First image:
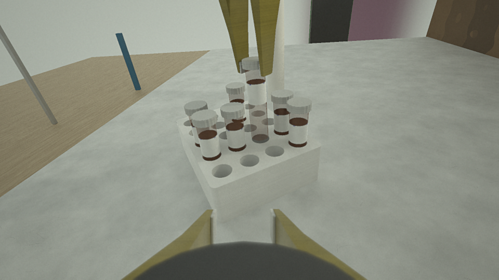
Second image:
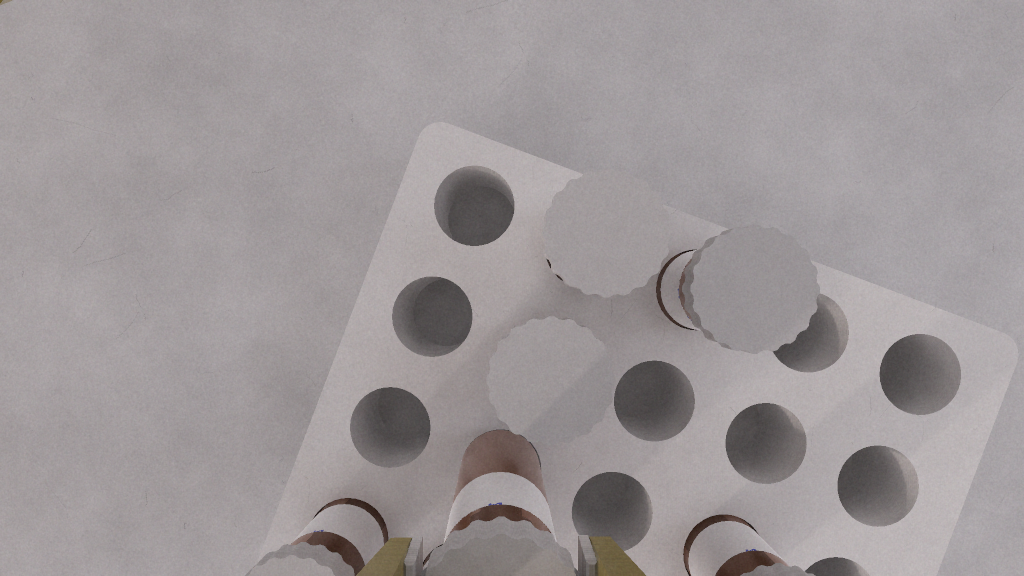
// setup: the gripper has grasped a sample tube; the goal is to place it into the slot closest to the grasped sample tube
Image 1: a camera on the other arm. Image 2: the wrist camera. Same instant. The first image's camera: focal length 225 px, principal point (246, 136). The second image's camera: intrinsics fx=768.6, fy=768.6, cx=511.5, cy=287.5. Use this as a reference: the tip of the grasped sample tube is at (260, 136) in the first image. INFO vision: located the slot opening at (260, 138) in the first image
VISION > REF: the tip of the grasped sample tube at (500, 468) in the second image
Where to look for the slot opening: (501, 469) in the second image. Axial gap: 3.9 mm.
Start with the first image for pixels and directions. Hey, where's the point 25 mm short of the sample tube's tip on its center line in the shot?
(258, 121)

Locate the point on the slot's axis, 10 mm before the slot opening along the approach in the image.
(260, 132)

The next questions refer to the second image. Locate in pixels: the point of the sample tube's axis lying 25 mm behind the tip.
(500, 489)

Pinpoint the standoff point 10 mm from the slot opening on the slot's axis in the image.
(500, 477)

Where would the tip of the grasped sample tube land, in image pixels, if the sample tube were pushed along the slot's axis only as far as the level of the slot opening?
(500, 466)

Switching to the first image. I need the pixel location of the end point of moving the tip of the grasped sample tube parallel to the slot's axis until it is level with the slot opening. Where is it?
(260, 138)

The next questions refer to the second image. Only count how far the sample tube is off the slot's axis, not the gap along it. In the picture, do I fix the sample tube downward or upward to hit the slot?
Fix it downward in the picture.

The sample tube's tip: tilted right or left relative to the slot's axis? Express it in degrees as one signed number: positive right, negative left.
-1

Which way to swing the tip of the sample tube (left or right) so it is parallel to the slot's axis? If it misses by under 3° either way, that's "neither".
neither

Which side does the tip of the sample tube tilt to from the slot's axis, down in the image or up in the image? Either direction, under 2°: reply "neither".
neither

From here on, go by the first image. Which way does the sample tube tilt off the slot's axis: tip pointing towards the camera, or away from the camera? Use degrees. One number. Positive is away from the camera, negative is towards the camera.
-1

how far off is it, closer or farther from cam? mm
closer, 1.0 mm
